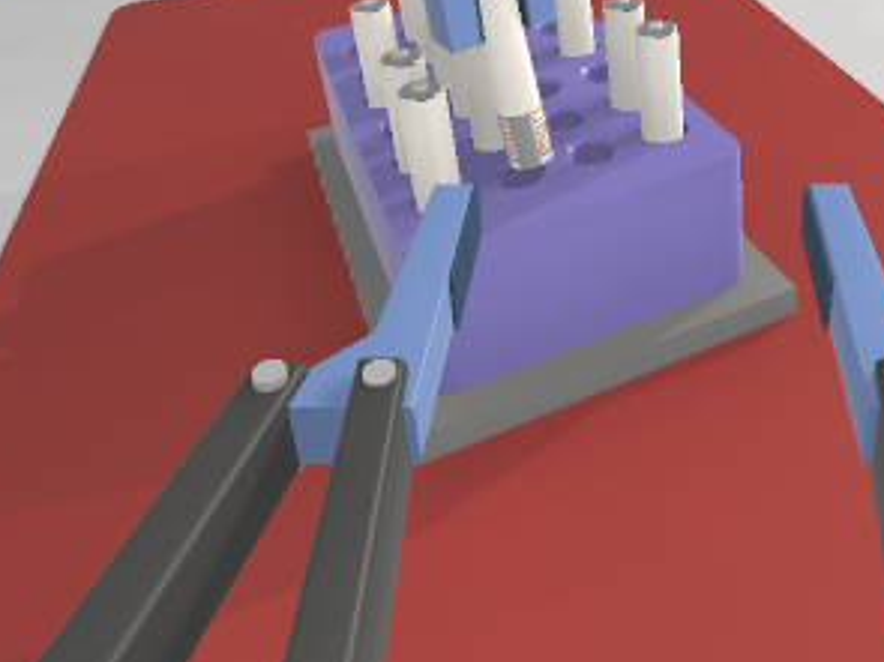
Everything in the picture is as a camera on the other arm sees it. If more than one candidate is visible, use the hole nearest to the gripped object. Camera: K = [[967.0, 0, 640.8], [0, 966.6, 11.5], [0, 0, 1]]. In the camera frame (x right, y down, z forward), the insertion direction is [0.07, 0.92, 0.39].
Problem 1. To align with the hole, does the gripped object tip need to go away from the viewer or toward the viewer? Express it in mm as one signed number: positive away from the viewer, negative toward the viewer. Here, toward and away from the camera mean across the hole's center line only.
-0.8

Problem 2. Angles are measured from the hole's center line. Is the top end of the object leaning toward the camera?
No

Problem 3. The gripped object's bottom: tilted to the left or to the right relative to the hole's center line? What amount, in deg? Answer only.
right, 5.8°

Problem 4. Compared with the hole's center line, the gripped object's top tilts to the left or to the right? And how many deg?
left, 5.8°

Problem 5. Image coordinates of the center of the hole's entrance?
[518, 173]

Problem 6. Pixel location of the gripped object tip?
[531, 159]

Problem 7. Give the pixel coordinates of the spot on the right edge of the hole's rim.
[541, 169]

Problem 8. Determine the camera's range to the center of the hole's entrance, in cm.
23.4 cm

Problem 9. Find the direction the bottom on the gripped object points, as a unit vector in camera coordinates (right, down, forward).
[0.19, 0.94, 0.29]

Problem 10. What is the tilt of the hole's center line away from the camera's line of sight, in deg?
58.3°

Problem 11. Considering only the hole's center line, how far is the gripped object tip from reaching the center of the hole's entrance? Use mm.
2.5 mm

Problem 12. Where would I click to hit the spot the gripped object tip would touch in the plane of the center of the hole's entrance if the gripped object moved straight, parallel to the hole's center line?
[533, 169]

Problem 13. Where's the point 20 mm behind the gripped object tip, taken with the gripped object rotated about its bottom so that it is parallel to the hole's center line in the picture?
[522, 85]

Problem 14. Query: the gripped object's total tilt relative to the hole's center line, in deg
9.0°
